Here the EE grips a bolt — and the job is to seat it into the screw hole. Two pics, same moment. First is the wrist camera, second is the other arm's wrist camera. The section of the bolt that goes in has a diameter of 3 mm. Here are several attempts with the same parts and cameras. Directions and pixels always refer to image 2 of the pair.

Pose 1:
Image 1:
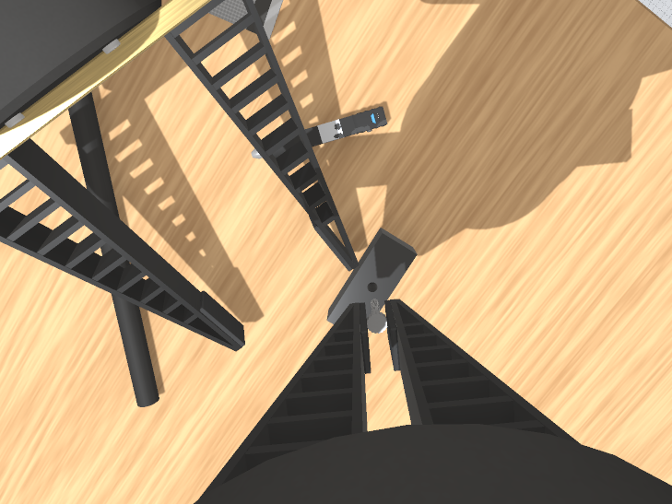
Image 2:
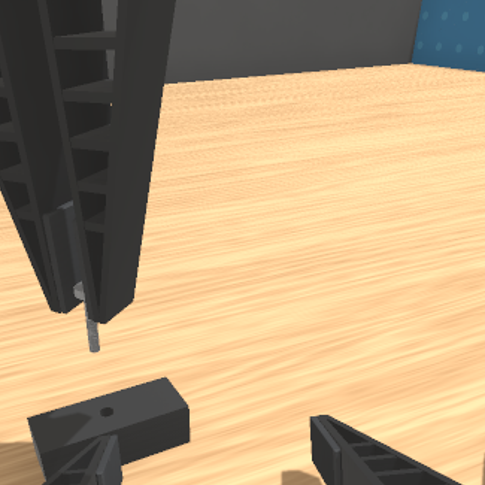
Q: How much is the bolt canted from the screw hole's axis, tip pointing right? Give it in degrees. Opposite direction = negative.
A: -2
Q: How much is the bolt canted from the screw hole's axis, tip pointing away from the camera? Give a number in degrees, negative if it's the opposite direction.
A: -2
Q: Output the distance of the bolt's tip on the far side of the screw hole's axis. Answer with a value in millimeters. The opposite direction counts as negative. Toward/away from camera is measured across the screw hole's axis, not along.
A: -0.8
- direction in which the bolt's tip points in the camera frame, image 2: [0.00, 0.85, 0.52]

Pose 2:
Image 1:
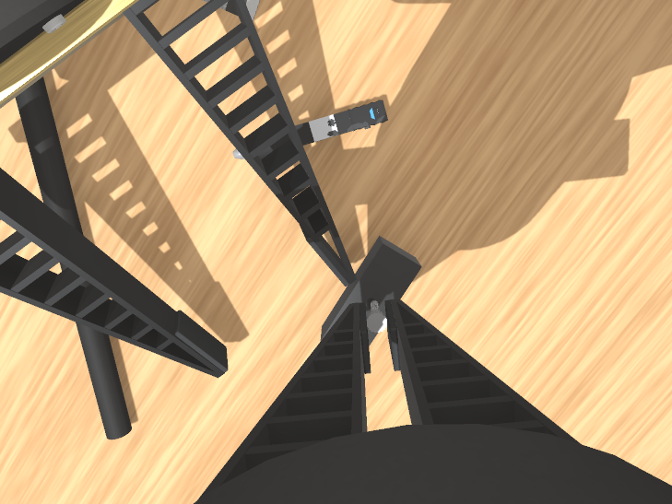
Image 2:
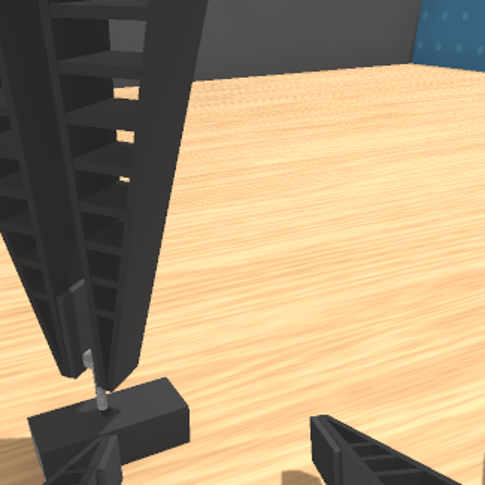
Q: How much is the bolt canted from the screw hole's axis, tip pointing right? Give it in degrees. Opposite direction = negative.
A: 0
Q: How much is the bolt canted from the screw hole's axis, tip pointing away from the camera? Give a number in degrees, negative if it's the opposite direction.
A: 2
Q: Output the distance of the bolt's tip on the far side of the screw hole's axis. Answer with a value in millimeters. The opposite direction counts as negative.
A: 0.5
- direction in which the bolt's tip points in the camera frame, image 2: [0.01, 0.81, 0.59]

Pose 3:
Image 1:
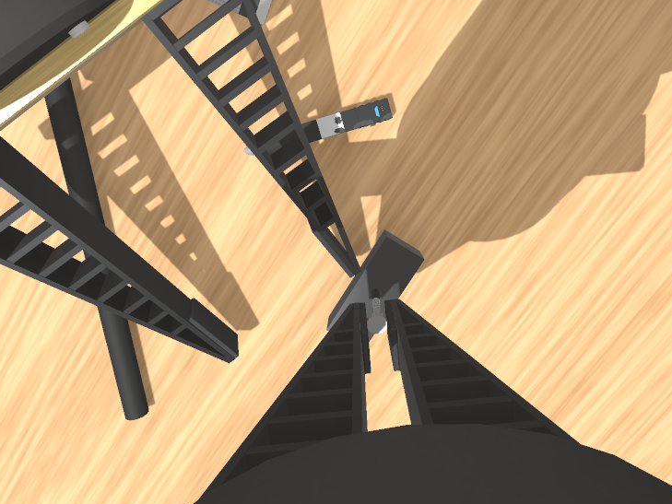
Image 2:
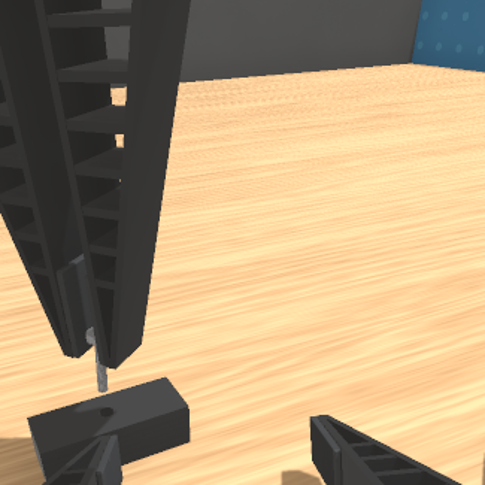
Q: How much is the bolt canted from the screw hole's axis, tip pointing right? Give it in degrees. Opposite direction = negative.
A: -4
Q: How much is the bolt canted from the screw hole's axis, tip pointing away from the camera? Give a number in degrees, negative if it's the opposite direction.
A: -2
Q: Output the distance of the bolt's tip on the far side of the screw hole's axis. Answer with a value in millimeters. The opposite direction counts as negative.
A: -0.4
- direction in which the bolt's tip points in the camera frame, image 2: [-0.03, 0.86, 0.51]
